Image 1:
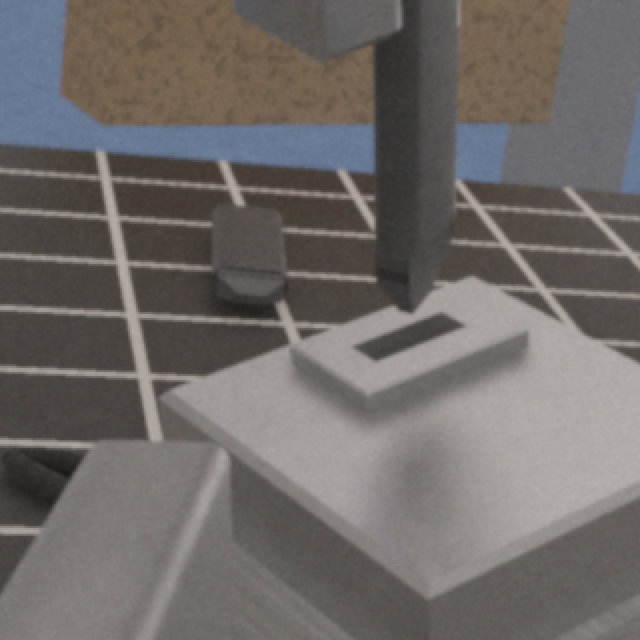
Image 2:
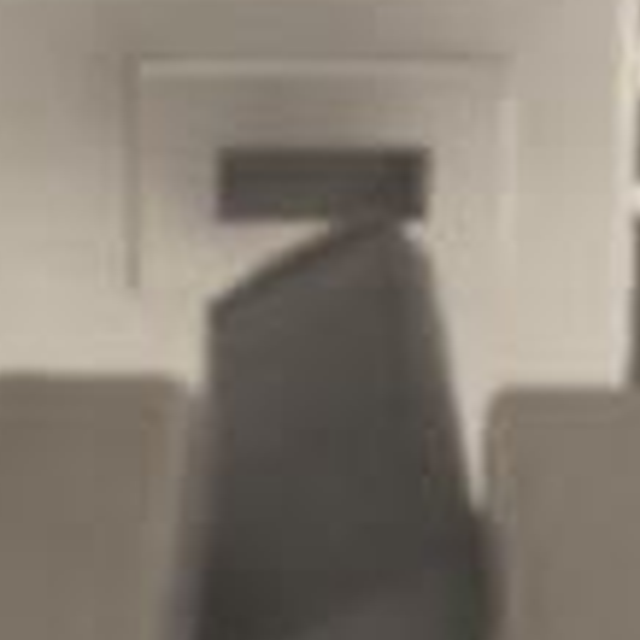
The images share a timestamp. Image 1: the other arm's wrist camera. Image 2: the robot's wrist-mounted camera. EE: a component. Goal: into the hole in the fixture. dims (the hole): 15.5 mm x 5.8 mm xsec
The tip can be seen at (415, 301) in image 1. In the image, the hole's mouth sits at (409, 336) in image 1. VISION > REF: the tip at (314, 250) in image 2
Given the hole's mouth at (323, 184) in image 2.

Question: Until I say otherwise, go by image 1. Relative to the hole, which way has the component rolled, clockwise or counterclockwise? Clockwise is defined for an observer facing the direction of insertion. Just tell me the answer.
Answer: counterclockwise

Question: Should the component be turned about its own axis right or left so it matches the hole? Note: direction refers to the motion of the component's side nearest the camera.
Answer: left

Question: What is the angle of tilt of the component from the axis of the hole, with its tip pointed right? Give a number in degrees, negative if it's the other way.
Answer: -2

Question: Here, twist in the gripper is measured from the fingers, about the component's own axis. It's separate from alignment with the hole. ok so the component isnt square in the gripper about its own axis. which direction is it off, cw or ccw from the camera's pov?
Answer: ccw

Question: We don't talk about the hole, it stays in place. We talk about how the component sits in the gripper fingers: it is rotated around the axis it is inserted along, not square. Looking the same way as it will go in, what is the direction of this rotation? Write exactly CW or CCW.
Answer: CCW

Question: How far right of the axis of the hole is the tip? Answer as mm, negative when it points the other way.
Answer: 1

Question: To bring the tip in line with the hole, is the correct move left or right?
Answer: left

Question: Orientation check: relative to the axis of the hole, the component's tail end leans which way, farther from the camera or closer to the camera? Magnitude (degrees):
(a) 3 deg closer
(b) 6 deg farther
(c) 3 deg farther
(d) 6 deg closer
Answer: d

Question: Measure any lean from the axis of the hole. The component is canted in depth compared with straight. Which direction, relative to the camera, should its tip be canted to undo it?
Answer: Toward the camera

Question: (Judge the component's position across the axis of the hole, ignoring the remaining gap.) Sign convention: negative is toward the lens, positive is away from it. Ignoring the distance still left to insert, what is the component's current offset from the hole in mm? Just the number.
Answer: -3

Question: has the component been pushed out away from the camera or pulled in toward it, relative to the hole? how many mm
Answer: pulled in toward the camera, 3 mm
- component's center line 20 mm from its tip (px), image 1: (416, 169)
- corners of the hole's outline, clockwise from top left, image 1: (350, 346), (441, 311), (467, 326), (375, 362)
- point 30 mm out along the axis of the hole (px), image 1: (400, 129)
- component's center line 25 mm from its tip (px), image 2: (324, 399)
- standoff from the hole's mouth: 7 mm
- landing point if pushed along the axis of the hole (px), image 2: (309, 225)
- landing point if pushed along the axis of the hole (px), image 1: (417, 346)

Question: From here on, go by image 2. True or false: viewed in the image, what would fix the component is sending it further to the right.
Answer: True

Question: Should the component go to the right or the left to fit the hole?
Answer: It should go to the right.
